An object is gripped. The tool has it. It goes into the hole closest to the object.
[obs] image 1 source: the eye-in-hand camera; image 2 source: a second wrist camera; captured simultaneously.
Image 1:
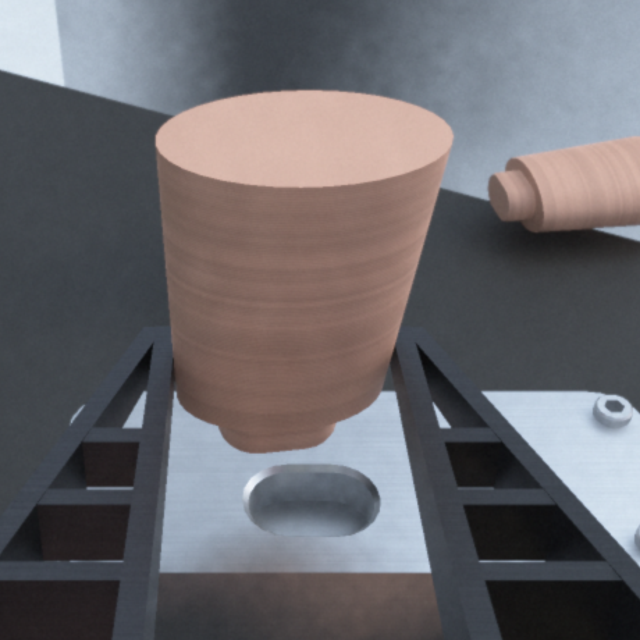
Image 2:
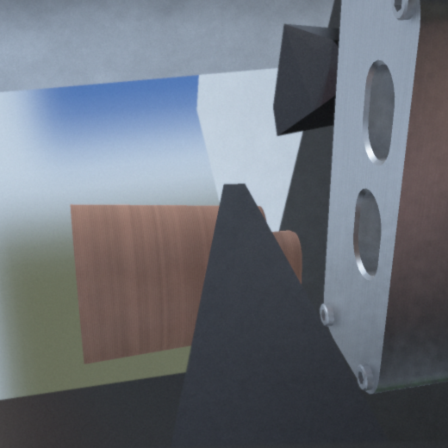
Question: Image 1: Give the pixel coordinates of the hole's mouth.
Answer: (311, 499)
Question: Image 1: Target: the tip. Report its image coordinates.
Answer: (276, 426)
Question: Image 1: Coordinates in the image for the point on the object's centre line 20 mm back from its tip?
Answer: (287, 319)
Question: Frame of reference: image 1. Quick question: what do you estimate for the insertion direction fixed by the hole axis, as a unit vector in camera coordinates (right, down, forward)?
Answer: [0.00, 0.74, 0.67]
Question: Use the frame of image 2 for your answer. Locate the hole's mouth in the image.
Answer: (366, 235)
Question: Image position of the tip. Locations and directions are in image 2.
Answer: (294, 268)
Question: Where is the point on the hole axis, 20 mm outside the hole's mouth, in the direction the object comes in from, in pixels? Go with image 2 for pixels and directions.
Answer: (279, 245)
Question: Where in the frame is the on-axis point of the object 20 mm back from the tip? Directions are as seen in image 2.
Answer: (206, 275)
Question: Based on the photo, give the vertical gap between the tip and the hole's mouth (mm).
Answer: 16.7
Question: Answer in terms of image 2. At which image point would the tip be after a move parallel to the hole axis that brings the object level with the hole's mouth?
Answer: (365, 258)
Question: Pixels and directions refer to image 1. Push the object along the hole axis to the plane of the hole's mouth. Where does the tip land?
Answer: (274, 502)
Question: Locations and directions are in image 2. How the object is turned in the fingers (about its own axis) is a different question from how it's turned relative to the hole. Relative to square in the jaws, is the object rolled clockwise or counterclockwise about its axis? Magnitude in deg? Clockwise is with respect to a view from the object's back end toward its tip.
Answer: 11 deg counterclockwise
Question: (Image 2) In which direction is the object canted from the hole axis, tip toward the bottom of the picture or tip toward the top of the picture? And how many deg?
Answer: 3 deg down
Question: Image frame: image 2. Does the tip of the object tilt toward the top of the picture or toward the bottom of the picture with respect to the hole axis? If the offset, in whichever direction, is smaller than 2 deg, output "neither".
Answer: down
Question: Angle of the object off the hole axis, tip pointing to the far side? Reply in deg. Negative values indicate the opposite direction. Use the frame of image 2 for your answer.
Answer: 1
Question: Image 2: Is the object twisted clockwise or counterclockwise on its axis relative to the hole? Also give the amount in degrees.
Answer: 11 deg counterclockwise
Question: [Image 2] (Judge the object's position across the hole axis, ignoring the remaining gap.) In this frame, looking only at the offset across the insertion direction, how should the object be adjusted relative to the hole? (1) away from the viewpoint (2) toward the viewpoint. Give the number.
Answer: 2
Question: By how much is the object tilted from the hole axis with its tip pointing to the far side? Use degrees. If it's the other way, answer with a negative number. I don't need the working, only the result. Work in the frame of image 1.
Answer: 0
